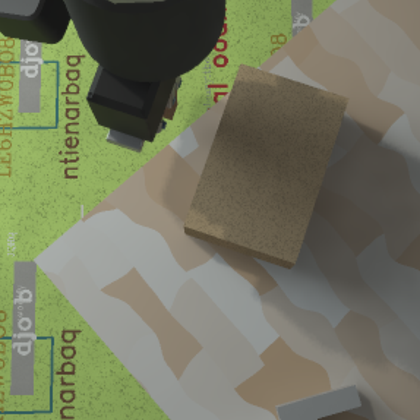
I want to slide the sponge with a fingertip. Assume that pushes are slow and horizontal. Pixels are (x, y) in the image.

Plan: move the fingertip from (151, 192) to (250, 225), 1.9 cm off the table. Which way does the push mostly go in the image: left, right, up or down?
right

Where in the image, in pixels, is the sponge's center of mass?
(265, 167)

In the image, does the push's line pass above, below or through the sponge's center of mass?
Below it

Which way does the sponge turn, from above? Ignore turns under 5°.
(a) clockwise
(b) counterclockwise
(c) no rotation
b
